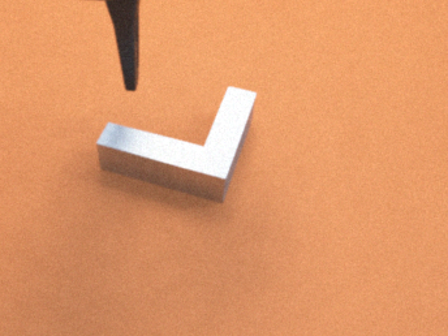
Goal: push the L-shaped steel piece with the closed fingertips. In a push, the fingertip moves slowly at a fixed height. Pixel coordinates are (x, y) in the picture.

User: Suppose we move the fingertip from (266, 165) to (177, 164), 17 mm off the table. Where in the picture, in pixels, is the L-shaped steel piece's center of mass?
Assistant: (191, 150)

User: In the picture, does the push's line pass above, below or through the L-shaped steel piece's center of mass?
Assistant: Below it

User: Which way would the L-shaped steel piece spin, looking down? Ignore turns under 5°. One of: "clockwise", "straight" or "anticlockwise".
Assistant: clockwise
